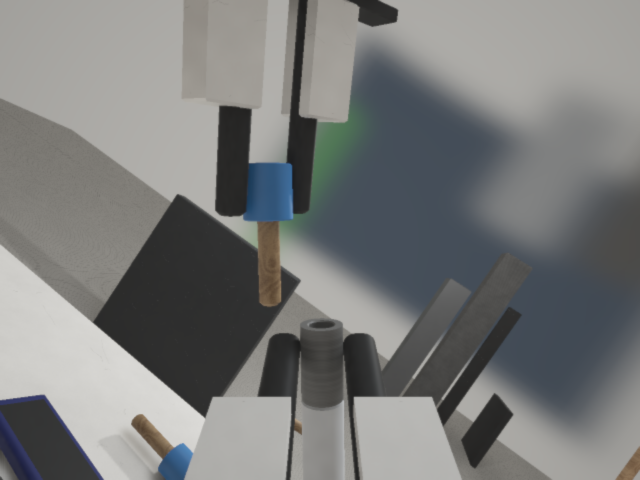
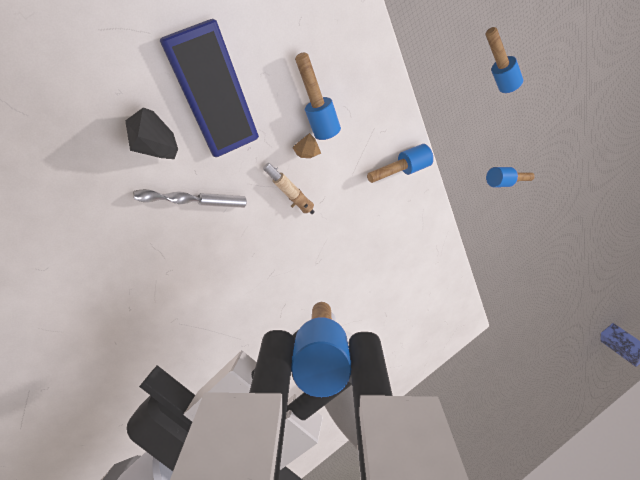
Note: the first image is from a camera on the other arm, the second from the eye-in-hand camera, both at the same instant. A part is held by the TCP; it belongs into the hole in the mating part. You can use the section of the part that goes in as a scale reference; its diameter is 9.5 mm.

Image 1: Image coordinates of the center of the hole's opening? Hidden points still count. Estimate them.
[321, 324]

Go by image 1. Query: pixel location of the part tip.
[270, 304]

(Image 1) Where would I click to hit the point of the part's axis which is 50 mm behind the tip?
[267, 189]

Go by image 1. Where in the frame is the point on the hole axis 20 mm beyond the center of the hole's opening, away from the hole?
[320, 272]

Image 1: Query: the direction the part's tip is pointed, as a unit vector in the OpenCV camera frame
[0.01, 1.00, 0.10]

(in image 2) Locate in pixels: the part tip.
[321, 309]

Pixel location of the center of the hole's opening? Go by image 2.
[323, 367]

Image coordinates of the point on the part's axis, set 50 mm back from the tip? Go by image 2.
[321, 356]

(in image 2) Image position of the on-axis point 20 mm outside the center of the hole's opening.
[323, 388]

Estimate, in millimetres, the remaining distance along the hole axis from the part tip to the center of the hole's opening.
2 mm

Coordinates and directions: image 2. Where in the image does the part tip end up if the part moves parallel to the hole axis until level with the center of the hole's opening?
[321, 308]

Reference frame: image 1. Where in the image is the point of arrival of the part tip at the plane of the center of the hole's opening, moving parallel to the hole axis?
[270, 309]

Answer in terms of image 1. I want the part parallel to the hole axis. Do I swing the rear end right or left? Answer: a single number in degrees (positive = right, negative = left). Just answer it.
0

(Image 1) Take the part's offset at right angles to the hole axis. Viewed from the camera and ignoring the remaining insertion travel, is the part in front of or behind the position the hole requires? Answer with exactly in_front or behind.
behind

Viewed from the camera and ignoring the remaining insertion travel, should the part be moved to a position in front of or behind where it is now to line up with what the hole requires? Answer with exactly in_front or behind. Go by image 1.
in_front

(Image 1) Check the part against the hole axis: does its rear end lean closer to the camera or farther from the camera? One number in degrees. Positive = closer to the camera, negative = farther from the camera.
0

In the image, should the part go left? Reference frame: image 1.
No
